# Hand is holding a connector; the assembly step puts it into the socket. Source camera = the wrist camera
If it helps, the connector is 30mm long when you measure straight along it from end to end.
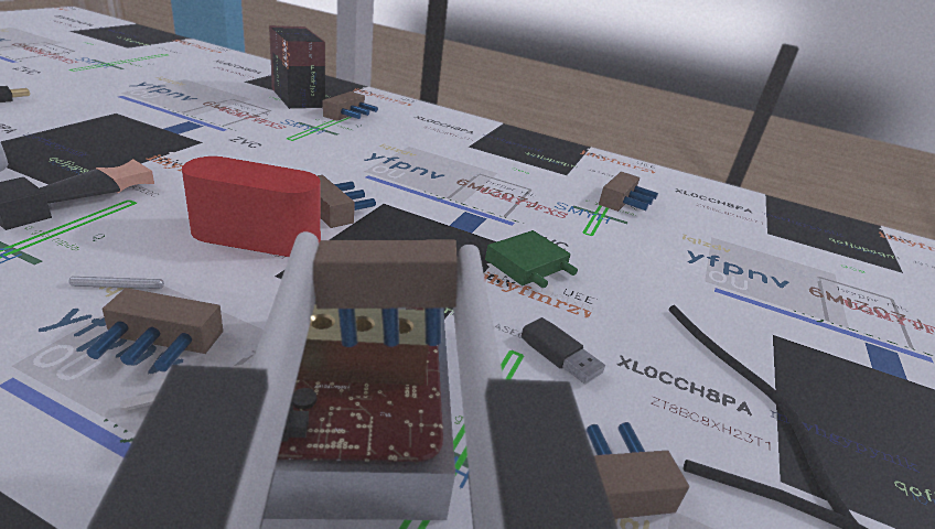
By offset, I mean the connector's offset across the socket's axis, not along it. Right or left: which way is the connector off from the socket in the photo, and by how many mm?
Right, 9.0 mm
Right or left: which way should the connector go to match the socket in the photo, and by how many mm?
Left, 9.0 mm
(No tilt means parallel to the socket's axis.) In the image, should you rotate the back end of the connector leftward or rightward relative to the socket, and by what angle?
Rightward, 6°
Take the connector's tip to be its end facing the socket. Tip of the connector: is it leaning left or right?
Right.
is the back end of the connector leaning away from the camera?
yes
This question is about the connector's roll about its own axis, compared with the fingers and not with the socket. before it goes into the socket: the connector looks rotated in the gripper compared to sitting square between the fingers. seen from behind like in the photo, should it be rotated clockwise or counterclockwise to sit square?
counterclockwise
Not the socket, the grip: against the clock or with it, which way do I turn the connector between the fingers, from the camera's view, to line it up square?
against
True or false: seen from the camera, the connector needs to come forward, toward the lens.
False
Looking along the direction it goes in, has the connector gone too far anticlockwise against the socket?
No
